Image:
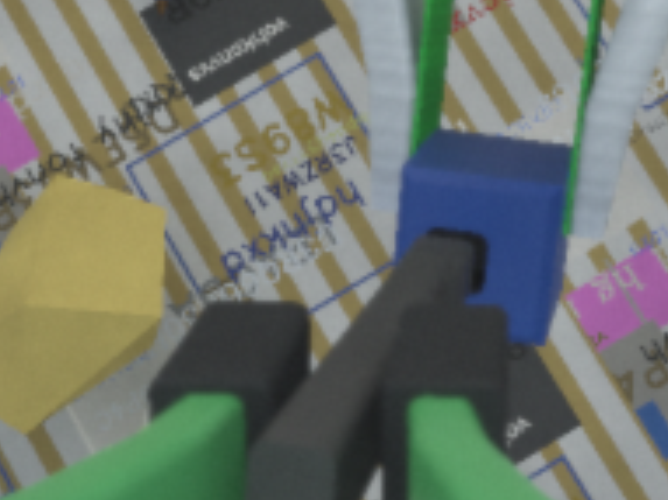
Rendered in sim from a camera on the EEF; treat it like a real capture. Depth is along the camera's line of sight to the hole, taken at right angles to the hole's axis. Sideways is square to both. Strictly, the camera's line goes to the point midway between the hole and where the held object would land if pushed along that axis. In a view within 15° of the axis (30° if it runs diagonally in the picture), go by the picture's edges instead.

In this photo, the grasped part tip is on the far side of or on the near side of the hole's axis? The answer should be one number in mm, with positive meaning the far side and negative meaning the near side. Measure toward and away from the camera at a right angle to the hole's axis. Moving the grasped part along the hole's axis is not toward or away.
-1.7
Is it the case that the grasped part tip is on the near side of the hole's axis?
Yes
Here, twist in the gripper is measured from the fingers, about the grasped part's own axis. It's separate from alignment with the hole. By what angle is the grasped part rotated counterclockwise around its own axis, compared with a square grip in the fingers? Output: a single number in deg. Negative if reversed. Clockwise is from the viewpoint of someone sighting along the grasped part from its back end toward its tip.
-6
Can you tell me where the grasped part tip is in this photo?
[442, 266]
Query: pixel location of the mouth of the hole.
[453, 261]
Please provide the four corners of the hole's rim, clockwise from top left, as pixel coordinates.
[423, 225], [490, 234], [483, 298], [418, 289]
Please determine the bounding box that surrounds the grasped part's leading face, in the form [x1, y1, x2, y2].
[409, 232, 476, 300]
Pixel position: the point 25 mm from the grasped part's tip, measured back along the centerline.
[402, 330]
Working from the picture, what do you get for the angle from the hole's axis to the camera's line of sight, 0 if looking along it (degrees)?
18
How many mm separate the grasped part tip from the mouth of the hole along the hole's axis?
9.3 mm
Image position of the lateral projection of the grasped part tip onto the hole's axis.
[441, 282]
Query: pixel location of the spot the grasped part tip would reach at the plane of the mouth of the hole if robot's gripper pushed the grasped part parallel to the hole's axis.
[454, 247]
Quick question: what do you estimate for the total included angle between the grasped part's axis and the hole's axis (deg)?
0
